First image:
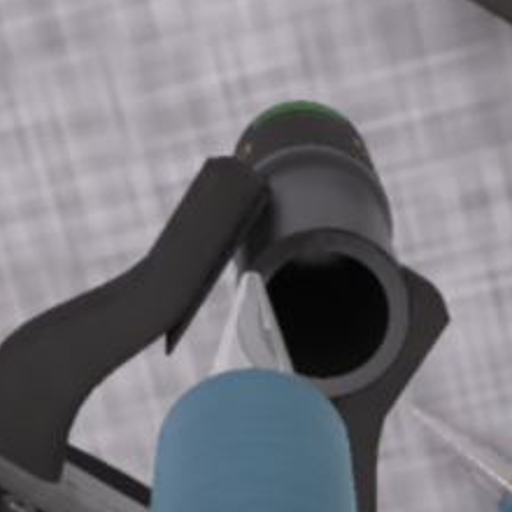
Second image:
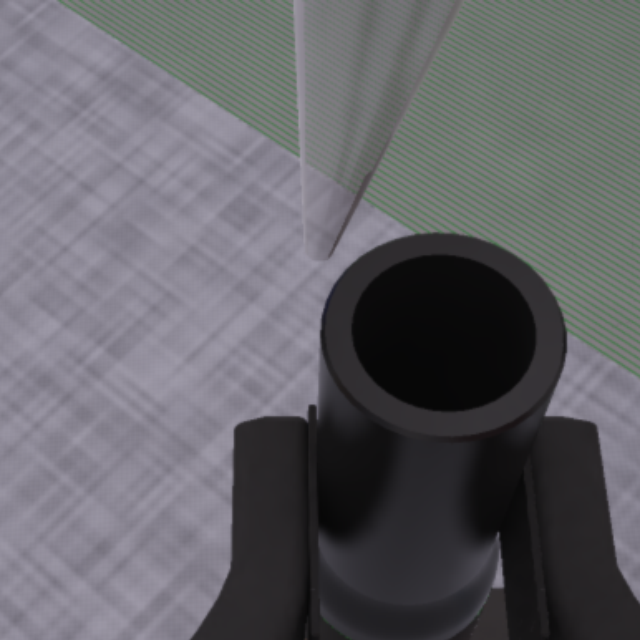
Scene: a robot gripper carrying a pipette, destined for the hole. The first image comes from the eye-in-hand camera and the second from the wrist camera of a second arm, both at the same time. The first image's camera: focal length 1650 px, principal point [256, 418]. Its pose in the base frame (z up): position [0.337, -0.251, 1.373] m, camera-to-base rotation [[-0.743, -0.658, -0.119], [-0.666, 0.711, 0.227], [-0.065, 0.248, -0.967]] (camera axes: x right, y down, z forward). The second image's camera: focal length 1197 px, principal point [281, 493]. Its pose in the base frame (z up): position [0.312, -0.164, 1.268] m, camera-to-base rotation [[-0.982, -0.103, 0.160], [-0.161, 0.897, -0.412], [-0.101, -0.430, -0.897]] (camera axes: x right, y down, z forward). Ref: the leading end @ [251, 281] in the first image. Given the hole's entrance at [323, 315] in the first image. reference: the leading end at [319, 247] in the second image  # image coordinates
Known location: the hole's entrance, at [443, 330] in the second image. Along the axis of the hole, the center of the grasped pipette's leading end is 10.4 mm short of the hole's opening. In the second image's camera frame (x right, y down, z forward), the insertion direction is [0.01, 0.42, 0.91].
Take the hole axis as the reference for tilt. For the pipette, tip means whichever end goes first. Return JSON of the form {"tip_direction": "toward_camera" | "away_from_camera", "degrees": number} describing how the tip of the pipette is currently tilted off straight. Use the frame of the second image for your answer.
{"tip_direction": "away_from_camera", "degrees": 7}
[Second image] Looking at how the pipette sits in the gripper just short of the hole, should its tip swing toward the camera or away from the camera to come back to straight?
Its tip should swing 7° toward the camera.
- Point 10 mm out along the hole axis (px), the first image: [327, 337]
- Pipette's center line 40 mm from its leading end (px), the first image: [252, 452]
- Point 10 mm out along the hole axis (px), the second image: [458, 261]
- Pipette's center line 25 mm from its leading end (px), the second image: [366, 36]
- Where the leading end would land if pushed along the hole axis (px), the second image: [316, 321]
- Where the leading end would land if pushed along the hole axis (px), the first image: [251, 260]
